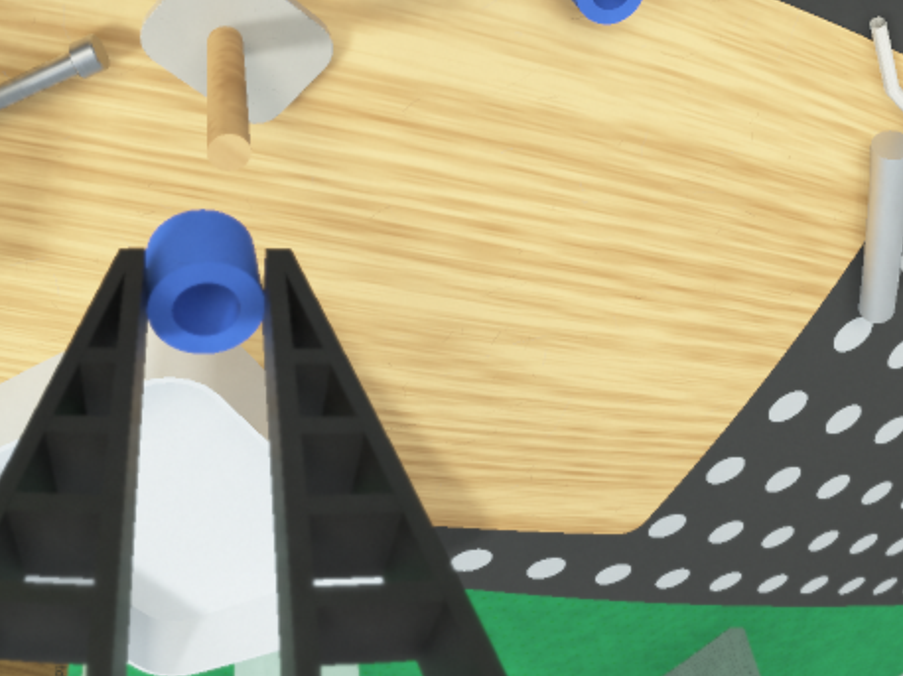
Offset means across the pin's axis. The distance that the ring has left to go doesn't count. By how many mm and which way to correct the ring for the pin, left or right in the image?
6.4 mm right
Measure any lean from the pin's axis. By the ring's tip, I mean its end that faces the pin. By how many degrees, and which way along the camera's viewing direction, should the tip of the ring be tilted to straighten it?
4° toward the camera
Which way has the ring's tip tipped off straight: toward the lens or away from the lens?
Away from the lens, by 4°.
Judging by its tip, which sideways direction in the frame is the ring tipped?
Left
